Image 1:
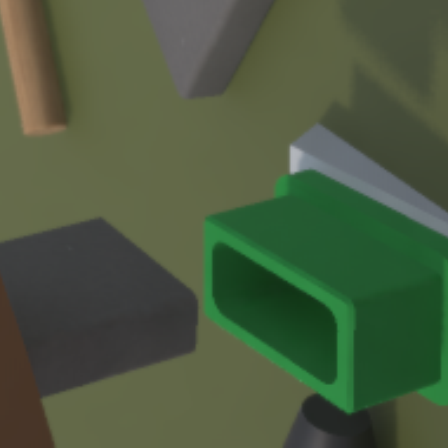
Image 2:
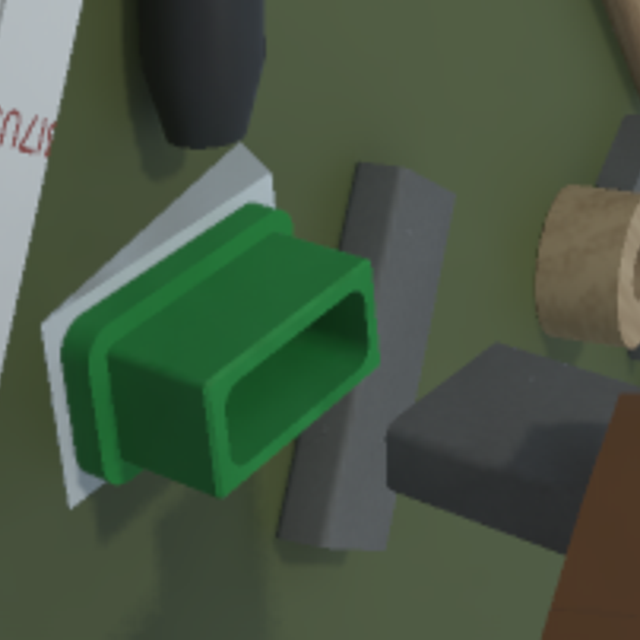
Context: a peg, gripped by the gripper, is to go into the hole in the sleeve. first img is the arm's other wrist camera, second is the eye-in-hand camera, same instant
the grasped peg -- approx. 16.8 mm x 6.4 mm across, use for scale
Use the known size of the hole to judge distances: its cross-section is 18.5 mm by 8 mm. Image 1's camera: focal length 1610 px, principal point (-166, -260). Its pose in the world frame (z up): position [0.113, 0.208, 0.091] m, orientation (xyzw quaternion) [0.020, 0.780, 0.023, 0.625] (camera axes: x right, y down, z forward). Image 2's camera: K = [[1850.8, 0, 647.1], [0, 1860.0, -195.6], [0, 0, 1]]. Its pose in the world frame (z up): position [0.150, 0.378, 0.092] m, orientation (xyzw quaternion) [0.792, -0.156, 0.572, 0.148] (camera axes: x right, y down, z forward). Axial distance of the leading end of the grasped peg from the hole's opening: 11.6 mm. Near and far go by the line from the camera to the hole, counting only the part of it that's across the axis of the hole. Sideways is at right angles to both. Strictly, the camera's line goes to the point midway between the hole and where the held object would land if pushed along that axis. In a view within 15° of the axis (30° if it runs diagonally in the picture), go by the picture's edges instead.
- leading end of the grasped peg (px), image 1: (144, 282)
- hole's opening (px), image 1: (271, 310)
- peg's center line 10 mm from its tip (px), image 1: (58, 305)
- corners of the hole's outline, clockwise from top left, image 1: (212, 235), (337, 311), (337, 392), (212, 308)
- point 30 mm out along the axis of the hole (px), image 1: (11, 387)
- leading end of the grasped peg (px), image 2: (446, 413)
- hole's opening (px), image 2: (300, 375)
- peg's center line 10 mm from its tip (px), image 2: (542, 446)
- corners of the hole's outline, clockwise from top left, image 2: (222, 392), (363, 282), (370, 359), (232, 475)
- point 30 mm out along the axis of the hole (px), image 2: (594, 476)
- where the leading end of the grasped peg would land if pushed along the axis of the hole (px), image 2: (341, 377)
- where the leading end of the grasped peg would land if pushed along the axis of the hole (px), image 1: (237, 256)
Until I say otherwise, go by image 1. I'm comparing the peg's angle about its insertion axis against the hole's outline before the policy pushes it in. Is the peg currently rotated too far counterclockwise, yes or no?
No.
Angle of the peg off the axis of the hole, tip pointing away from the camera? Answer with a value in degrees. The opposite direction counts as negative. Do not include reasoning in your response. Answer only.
-0.1
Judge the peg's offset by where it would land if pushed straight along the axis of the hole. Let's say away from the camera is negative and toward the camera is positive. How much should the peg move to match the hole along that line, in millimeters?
+3 mm
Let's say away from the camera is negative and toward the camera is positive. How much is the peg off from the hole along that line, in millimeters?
-3 mm
